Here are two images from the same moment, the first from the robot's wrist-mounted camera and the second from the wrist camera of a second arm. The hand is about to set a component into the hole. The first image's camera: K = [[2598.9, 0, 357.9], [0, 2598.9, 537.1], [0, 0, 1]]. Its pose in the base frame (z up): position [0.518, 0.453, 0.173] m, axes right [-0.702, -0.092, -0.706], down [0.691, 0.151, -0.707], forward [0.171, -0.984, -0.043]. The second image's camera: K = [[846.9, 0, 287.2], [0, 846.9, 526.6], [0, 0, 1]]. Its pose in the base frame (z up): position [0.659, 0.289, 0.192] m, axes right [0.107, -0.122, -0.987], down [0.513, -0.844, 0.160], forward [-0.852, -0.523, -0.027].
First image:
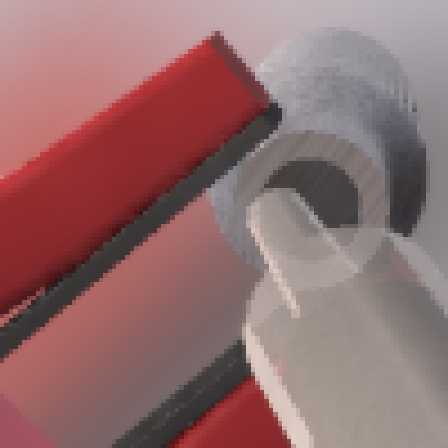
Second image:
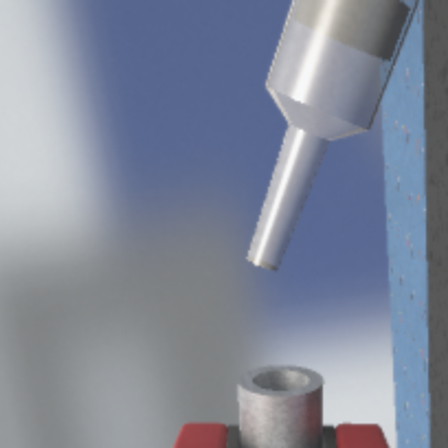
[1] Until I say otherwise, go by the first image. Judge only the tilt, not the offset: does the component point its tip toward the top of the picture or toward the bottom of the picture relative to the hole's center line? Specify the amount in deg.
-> 14° up
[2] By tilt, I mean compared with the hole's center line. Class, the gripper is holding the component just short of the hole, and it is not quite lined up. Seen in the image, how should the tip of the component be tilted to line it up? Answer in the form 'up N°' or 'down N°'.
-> down 14°
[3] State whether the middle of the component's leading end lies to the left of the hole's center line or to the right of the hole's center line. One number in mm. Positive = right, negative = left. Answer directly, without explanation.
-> -2.0
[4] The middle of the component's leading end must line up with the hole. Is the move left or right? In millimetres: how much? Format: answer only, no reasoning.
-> 2.0 mm right
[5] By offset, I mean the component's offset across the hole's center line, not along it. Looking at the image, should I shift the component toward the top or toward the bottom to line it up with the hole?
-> Shift it toward the bottom of the image.
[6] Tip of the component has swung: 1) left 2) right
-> 1
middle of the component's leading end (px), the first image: (277, 216)
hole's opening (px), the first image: (310, 210)
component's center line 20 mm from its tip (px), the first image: (344, 320)
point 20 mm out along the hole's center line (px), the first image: (303, 240)
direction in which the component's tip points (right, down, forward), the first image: [-0.26, -0.46, 0.85]
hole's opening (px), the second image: (280, 380)
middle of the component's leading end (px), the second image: (262, 263)
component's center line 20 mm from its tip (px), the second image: (315, 114)
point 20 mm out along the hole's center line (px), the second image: (279, 243)
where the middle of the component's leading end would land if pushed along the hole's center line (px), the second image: (264, 381)
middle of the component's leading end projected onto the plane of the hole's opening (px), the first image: (285, 192)
